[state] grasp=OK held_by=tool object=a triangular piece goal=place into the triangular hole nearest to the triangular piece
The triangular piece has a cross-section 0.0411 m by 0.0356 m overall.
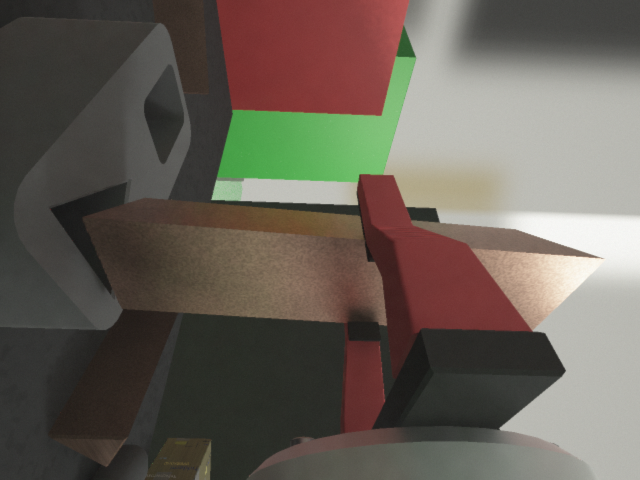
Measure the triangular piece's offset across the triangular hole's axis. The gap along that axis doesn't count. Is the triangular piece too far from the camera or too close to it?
Too close to the camera, by 3 mm.
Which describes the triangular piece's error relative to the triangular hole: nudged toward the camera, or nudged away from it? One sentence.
It's nudged toward the camera.
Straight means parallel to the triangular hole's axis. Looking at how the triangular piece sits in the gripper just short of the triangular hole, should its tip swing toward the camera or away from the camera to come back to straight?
Its tip should swing 3° away from the camera.
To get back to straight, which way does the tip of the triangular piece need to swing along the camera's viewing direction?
Away from the camera
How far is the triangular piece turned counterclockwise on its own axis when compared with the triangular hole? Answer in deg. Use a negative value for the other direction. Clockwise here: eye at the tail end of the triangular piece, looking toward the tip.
-5
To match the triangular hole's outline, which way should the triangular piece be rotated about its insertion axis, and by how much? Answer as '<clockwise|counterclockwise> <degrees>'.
counterclockwise 5
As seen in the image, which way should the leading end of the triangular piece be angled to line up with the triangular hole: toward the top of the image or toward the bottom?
bottom
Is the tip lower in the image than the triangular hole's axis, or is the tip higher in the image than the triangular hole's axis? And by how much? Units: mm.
4 mm lower
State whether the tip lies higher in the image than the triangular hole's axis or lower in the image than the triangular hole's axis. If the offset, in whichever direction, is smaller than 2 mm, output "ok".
Lower
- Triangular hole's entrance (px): [103, 229]
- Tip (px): [116, 241]
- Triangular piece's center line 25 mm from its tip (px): [194, 247]
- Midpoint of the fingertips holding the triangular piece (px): [363, 235]
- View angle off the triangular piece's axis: 66°
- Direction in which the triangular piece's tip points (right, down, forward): [-0.99, -0.08, -0.07]
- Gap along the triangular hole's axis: 6 mm
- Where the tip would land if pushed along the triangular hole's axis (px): [98, 240]
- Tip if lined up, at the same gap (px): [121, 229]
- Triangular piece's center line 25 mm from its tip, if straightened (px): [193, 244]
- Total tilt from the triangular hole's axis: 4°
